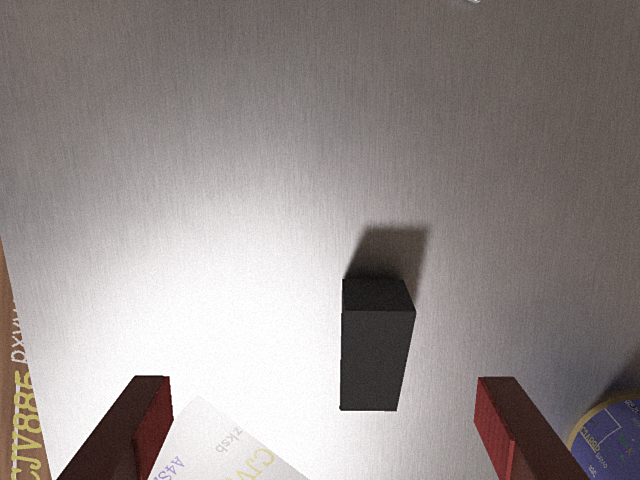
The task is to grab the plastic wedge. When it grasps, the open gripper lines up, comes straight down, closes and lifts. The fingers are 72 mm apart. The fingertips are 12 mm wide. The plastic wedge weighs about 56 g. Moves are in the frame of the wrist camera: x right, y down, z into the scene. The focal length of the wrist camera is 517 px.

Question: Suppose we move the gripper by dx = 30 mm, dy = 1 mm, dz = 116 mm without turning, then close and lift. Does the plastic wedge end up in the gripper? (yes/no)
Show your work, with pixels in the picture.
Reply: Open fingertips: [308, 324] and [464, 324]
Their height above the table: 48 mm
Way in: clear.
Between the pads: nothing. They close 7 mm short of it.
Answer: no

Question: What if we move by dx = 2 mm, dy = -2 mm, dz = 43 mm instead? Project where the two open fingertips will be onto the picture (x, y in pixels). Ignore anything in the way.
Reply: [217, 351] and [442, 351]

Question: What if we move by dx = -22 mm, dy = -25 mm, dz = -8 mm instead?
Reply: [62, 296] and [385, 297]

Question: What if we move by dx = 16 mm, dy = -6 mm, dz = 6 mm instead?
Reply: [244, 368] and [534, 370]
